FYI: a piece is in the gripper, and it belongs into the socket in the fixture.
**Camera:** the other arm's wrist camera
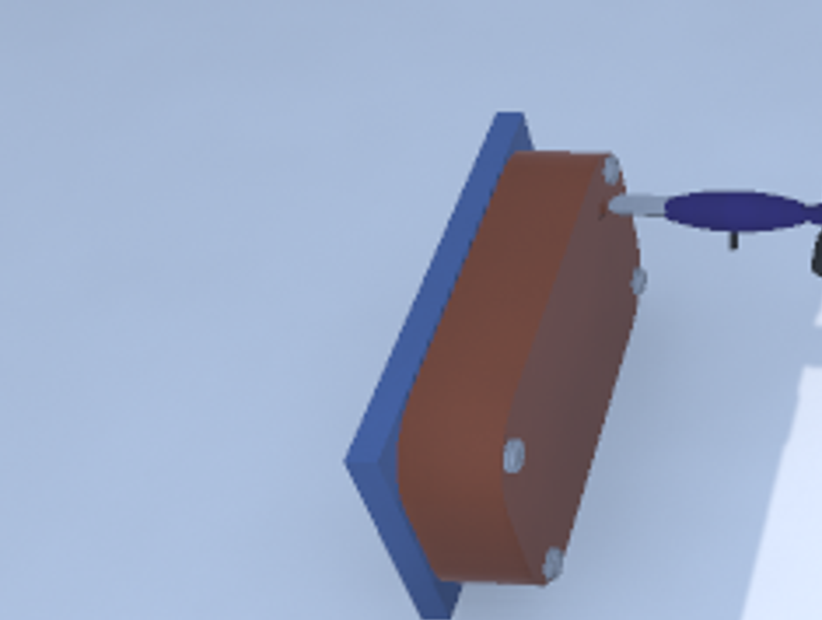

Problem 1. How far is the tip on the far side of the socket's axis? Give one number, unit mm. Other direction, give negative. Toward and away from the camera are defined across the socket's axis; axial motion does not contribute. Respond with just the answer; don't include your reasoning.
1.4
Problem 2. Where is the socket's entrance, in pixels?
(602, 210)
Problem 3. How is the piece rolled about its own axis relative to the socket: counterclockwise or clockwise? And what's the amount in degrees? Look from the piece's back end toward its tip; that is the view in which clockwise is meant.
Can't tell exactly from this view: somewhere between 85° clockwise and 14° clockwise. I'd look again from closer, or from another side.
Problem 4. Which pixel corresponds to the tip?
(609, 206)
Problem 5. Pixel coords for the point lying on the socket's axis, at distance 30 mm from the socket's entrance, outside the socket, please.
(778, 216)
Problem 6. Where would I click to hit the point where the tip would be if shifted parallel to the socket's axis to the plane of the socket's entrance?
(605, 206)
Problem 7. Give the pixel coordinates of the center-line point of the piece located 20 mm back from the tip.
(726, 210)
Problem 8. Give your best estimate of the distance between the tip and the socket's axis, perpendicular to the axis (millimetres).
1.6
